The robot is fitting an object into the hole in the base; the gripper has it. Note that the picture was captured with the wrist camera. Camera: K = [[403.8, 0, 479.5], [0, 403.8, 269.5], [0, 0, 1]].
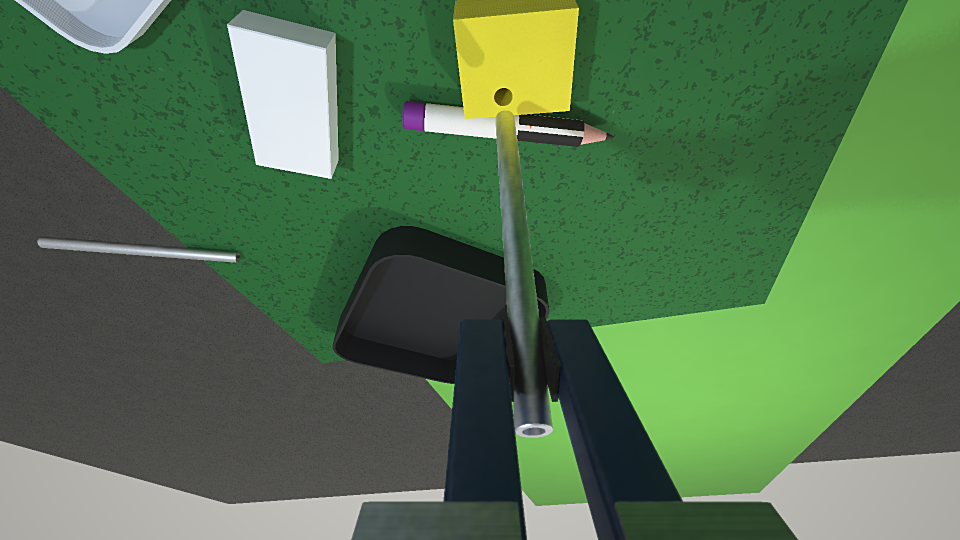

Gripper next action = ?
It's lined up and straight, so push it straight in.
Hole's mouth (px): (503, 97)
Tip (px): (504, 119)
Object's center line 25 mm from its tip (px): (507, 151)
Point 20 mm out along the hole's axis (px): (505, 118)
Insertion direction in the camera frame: [0.00, -0.76, 0.65]
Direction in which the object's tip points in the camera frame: [-0.01, -0.76, 0.65]
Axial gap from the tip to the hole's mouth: 20.6 mm
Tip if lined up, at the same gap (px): (505, 119)
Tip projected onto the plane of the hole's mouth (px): (503, 97)
